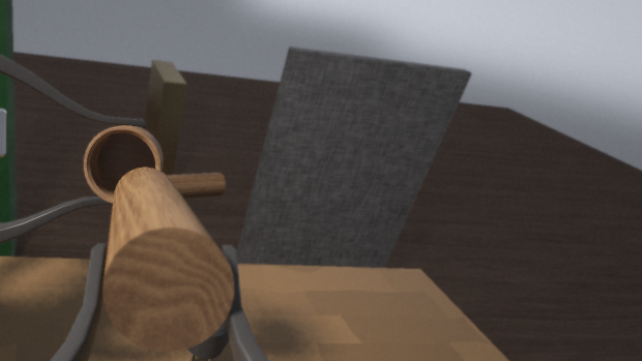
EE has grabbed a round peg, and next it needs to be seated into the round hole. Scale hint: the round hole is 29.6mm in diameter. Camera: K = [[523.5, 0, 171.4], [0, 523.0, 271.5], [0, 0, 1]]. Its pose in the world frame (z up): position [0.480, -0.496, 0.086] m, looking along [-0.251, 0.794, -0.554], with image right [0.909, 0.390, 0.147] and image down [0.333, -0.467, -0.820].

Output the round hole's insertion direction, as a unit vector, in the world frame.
[-0.33, 0.90, -0.29]
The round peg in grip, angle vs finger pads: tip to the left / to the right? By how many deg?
left, 6°
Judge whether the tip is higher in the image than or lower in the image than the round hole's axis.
lower
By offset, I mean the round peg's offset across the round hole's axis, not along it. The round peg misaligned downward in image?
Yes
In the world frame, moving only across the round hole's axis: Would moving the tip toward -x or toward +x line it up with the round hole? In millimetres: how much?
-x, 13.0 mm
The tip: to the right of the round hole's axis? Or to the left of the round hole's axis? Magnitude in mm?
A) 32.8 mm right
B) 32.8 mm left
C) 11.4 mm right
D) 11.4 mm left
C
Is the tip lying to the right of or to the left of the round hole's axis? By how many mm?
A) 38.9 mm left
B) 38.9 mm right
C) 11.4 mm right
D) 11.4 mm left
C
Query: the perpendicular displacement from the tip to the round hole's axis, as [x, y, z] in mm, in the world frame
[-13.0, -2.0, 8.7]
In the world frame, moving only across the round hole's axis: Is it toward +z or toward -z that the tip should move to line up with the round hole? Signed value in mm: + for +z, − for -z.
8.7
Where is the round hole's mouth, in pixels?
(122, 166)
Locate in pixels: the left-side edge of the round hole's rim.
(89, 166)
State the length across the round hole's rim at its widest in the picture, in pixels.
67 px
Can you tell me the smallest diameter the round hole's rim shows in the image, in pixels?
65 px
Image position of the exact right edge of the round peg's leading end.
(176, 198)
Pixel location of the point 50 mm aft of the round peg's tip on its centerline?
(151, 222)
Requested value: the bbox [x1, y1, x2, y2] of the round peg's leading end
[113, 167, 176, 229]
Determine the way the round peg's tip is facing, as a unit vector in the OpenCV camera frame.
[-0.09, -0.29, 0.95]
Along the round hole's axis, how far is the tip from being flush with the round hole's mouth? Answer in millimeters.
Hard to tell when looking along the axis: probably 8 to 33 mm. A look from the side would help.
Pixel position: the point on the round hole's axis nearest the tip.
(117, 172)
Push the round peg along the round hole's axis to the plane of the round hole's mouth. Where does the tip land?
(148, 191)
